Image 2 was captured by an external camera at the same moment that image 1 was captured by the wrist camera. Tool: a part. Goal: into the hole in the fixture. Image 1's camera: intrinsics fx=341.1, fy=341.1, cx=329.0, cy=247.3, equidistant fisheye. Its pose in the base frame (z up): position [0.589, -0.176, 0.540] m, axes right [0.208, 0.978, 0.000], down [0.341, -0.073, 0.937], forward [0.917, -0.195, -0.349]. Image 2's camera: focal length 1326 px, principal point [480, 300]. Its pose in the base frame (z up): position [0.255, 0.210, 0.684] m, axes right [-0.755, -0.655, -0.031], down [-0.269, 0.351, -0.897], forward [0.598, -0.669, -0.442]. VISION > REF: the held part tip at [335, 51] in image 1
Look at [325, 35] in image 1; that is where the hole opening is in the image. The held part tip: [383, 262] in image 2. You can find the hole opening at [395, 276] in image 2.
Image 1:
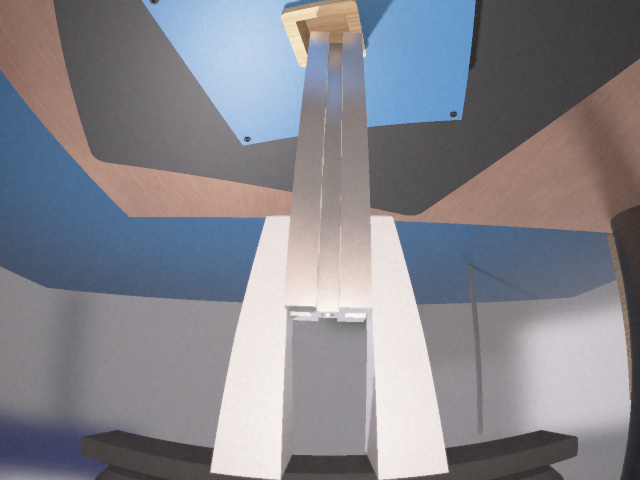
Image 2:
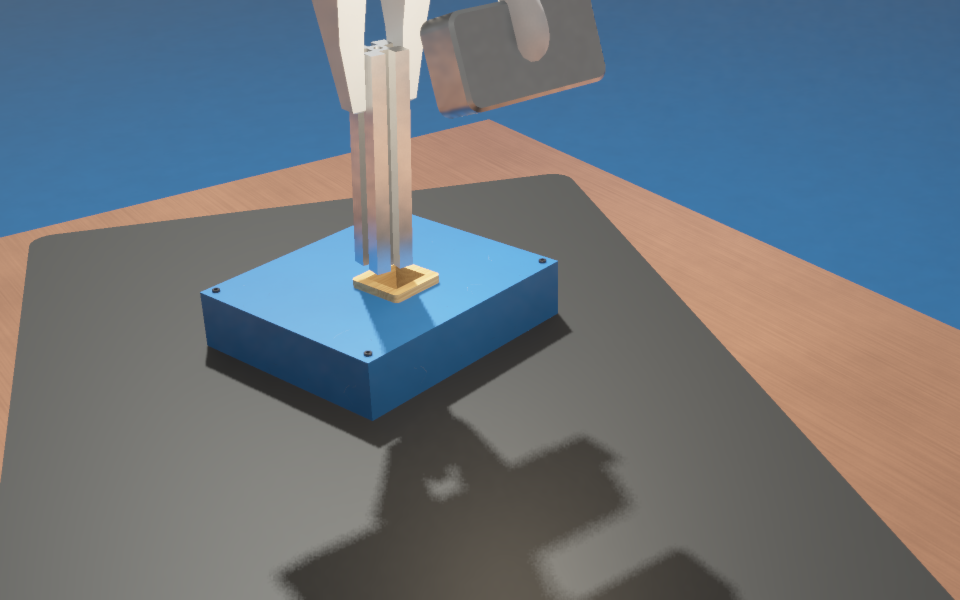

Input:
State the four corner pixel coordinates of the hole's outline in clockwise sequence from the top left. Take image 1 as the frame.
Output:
[295, 21], [345, 12], [353, 50], [308, 57]
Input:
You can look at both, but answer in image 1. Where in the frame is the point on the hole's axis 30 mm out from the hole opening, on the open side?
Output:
[324, 80]
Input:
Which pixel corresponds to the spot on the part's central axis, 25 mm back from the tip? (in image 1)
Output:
[334, 89]
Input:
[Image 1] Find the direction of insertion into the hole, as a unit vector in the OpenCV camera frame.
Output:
[0.00, -0.94, 0.35]
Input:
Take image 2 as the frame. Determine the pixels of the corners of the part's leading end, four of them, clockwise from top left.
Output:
[355, 260], [389, 250], [412, 264], [377, 275]
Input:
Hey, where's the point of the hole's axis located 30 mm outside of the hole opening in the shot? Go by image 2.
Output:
[392, 219]
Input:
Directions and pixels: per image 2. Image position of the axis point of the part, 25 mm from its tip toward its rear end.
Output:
[382, 214]
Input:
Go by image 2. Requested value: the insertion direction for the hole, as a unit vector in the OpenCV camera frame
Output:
[0.03, 0.90, 0.44]
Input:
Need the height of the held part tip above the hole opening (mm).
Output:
7.5
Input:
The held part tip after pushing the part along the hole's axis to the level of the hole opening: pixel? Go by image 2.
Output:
[384, 276]
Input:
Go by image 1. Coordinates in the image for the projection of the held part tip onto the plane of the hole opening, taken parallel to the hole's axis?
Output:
[335, 41]
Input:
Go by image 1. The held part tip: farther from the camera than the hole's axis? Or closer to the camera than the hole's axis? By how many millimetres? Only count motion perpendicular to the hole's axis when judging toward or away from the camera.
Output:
3.1 mm farther
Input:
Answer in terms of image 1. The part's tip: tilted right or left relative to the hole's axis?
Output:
Right
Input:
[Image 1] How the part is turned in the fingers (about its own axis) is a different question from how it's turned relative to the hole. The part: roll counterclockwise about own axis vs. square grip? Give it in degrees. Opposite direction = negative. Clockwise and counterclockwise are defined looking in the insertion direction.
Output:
0
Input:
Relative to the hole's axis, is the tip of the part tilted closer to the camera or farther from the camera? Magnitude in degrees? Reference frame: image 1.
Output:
1° farther
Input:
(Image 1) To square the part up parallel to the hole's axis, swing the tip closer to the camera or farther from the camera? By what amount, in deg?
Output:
1° closer
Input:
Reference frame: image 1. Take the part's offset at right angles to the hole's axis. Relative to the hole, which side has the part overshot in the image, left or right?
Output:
Right
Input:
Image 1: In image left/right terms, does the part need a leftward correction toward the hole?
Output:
Yes
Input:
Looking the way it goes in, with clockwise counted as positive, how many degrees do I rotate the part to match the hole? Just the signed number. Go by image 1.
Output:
-12
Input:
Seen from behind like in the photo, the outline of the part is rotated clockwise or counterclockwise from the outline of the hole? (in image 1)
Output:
clockwise
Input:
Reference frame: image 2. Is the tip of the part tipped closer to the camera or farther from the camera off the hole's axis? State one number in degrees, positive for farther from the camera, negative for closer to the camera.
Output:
0
